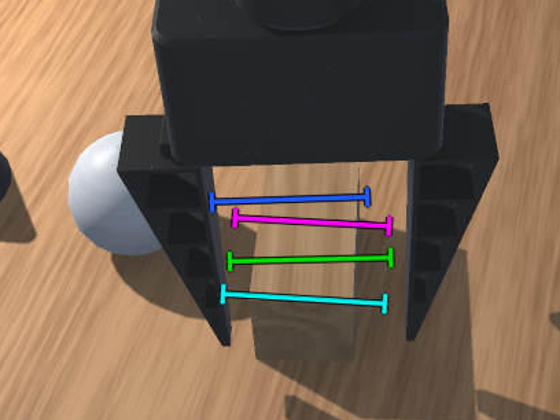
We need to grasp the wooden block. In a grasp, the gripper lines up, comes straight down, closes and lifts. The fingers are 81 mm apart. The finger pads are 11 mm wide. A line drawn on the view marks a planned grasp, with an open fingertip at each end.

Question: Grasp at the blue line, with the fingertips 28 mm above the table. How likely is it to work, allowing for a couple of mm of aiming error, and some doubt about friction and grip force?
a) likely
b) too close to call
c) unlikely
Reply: a
